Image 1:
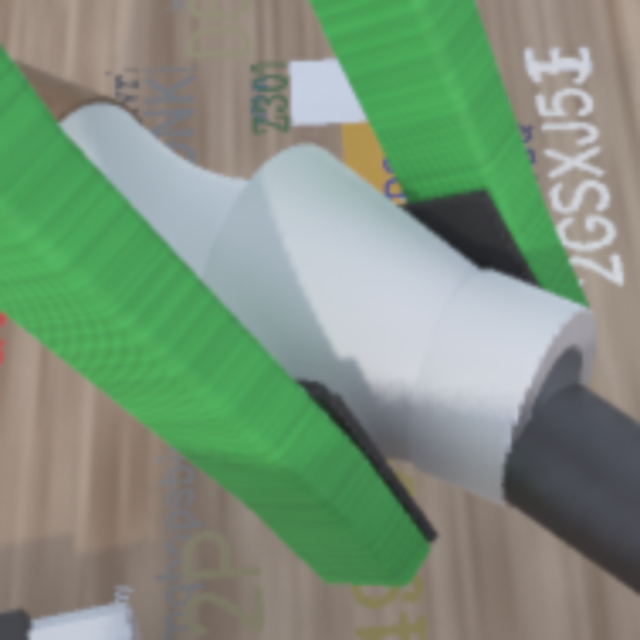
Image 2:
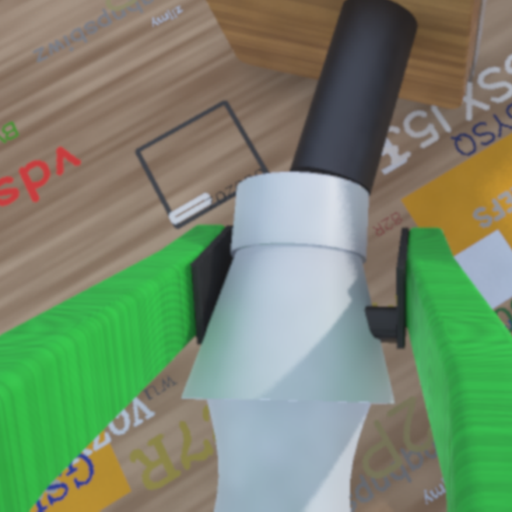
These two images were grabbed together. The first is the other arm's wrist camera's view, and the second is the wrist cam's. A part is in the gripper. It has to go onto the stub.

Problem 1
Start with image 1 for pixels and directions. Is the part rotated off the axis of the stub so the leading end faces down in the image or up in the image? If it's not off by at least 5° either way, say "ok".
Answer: Up

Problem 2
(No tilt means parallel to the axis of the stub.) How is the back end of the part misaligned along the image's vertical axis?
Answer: Tilted down

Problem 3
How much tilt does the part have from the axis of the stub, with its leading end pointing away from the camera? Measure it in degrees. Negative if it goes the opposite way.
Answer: 7

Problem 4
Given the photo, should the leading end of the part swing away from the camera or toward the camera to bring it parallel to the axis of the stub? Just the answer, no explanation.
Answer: Toward

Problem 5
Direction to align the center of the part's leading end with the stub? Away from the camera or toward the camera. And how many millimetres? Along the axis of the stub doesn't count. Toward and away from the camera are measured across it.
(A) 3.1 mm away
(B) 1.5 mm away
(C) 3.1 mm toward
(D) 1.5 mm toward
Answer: C

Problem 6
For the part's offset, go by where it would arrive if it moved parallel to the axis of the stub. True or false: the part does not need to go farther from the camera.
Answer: True

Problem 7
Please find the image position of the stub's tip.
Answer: (546, 445)

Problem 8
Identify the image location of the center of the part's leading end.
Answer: (551, 412)

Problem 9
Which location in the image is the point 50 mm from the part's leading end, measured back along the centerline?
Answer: (225, 277)

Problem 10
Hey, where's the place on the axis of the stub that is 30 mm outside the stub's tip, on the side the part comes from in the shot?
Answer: (375, 328)

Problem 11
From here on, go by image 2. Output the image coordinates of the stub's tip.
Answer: (330, 183)

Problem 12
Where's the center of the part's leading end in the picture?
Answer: (303, 192)

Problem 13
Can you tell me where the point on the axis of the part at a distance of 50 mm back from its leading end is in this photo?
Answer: (287, 445)

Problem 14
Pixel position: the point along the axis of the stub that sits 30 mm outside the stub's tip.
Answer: (287, 323)

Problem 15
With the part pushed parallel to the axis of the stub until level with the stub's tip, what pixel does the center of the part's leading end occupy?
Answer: (308, 178)

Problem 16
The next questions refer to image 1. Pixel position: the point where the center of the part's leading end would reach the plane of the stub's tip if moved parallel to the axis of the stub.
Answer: (570, 424)

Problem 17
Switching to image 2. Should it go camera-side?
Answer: Yes.

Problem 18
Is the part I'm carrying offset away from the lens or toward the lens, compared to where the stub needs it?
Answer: It's offset away from the lens.

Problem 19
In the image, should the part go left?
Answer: No

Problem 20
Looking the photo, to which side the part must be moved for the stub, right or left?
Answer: Right
